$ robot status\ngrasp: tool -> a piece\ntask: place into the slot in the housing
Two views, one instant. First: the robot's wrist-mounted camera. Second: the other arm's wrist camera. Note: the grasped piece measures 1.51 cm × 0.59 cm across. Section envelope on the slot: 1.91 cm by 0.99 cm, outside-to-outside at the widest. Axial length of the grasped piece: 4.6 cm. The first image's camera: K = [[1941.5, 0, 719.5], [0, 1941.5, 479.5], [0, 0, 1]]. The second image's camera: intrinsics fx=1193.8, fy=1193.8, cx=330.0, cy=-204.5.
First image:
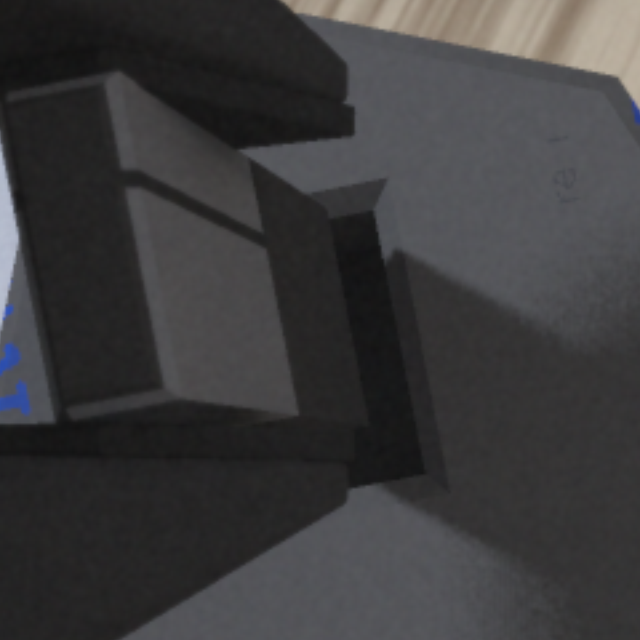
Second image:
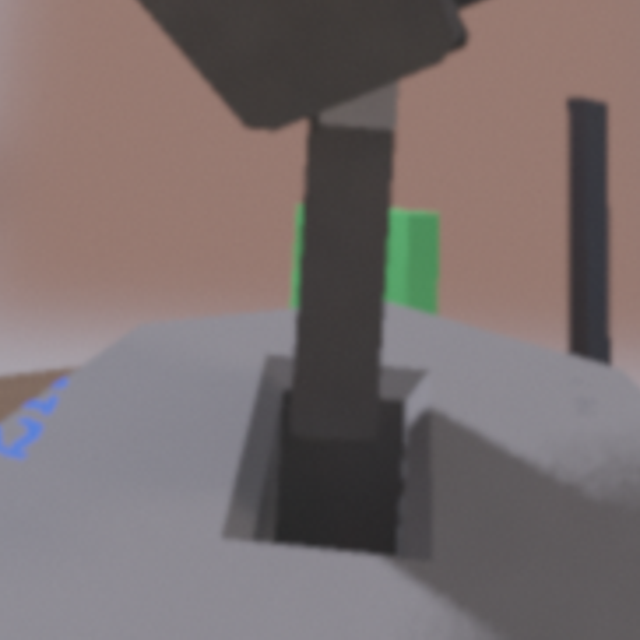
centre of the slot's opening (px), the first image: (326, 353)
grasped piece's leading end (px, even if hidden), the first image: (308, 326)
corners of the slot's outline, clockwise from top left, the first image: (230, 233), (369, 206), (421, 474), (283, 501)
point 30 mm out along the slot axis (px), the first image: (210, 318)
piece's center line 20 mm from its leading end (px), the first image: (232, 299)
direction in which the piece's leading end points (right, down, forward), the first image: [0.01, 0.00, 1.00]
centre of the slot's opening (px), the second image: (338, 443)
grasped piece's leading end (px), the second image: (339, 389)
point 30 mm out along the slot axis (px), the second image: (364, 31)
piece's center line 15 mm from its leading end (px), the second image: (351, 188)
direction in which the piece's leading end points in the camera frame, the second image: [-0.06, 1.00, 0.05]
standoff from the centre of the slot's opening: 3 mm
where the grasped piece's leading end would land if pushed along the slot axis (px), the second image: (336, 429)
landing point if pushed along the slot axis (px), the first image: (318, 329)
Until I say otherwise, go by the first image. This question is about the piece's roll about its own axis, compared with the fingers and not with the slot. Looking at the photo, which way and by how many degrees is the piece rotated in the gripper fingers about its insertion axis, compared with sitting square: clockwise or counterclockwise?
counterclockwise, 11.1°
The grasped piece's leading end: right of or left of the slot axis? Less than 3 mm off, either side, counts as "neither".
neither
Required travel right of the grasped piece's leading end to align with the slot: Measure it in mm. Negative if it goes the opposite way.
1
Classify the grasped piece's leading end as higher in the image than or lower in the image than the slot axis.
higher
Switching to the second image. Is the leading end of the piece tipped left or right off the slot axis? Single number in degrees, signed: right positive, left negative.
0.1
